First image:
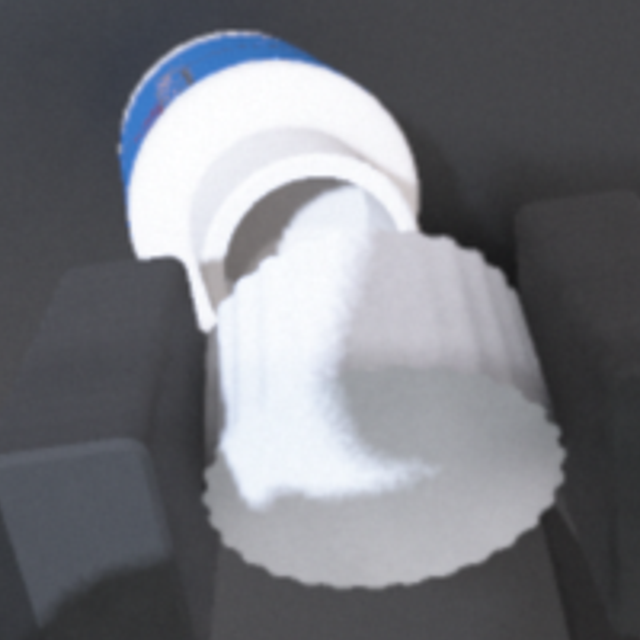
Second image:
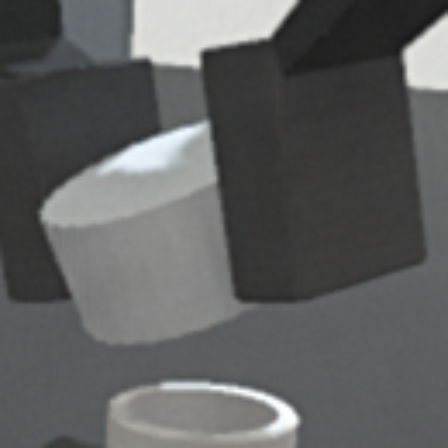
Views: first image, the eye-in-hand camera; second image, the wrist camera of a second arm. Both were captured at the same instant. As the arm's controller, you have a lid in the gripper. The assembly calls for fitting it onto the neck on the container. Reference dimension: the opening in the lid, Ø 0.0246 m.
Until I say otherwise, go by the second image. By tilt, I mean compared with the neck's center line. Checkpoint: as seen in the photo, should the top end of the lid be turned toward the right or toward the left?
right

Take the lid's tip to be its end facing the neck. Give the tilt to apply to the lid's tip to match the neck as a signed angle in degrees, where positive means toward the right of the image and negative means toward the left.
-22.9°

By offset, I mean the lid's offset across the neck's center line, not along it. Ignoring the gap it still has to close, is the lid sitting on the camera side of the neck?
Yes

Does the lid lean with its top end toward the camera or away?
toward

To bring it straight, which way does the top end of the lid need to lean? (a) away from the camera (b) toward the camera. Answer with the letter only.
a

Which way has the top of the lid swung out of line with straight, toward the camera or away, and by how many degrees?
Toward the camera, 8.3°

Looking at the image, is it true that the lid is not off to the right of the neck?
Yes
